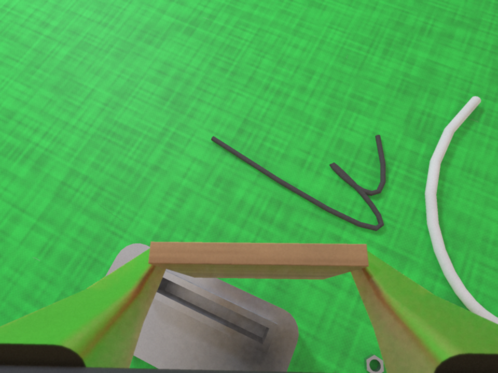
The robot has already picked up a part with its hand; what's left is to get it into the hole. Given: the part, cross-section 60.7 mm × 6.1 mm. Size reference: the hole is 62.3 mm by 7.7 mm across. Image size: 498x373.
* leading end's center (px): (258, 272)
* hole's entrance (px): (208, 308)
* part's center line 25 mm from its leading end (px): (258, 267)
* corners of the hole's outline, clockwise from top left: (157, 274), (269, 328), (263, 344), (149, 288)
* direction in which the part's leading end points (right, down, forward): [0.03, 0.32, 0.95]
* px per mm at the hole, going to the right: 2.0
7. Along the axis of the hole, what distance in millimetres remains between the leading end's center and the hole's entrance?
Hard to tell when looking along the axis: roughly 8 to 27 mm. A look from the side would settle it.
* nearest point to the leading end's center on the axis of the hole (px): (204, 308)
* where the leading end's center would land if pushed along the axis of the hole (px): (258, 273)
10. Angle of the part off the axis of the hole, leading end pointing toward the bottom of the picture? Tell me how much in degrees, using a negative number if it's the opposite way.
0
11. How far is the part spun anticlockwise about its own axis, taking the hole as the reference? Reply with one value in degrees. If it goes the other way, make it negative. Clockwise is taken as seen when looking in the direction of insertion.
23
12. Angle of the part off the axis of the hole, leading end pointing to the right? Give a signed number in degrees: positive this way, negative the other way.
0
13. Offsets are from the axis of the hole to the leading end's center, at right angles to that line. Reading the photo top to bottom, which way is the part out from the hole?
Toward the top
